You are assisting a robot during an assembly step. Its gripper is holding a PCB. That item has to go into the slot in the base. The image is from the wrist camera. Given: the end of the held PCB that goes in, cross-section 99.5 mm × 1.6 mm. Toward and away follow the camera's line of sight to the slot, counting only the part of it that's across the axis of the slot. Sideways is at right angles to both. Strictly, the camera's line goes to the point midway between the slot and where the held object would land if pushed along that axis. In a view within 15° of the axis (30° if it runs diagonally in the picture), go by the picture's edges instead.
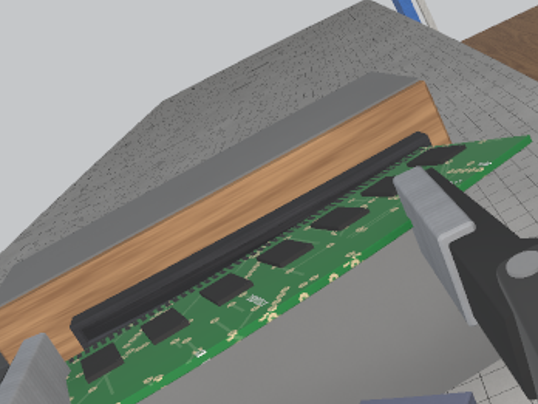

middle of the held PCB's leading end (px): (258, 252)
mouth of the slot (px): (255, 247)
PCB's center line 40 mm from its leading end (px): (336, 271)
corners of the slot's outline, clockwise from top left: (83, 329), (421, 147), (426, 160), (91, 340)
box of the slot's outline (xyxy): [83, 147, 426, 340]
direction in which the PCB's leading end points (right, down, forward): [-0.29, 0.03, 0.96]
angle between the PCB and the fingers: 25°
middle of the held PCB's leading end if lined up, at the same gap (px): (266, 271)
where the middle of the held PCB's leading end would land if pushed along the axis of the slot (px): (247, 229)
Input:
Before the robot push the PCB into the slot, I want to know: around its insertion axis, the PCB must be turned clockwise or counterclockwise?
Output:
Counterclockwise
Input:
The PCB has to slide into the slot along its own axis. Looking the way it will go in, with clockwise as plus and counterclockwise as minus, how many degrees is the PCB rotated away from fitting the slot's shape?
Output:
+2°
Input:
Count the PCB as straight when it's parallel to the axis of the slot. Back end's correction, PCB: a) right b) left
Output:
b
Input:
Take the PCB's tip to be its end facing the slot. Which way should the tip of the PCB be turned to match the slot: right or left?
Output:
Right
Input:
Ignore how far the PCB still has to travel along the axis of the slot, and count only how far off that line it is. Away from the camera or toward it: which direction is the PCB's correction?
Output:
Away from the camera.
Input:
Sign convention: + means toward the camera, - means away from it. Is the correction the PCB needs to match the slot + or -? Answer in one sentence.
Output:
The correction is -.
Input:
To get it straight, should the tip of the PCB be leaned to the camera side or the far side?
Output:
Lean it 7° to the camera side.
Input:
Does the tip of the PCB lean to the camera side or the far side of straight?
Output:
It leans to the far side, by 7°.
